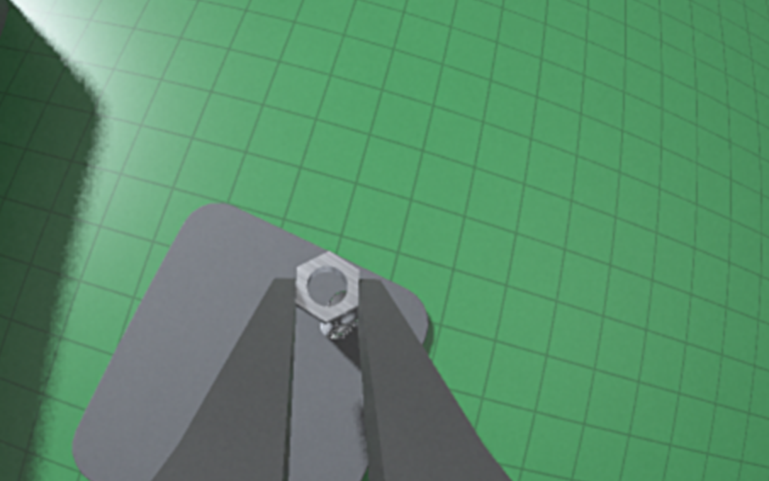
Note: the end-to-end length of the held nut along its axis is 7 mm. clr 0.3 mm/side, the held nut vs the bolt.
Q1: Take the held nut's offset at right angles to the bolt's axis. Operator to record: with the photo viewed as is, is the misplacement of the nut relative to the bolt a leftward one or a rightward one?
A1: Leftward
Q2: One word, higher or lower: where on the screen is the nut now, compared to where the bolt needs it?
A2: higher
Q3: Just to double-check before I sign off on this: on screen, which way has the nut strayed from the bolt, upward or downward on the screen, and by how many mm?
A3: Upward, 2.9 mm
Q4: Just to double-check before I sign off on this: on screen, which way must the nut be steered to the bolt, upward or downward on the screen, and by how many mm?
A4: Downward, 2.9 mm
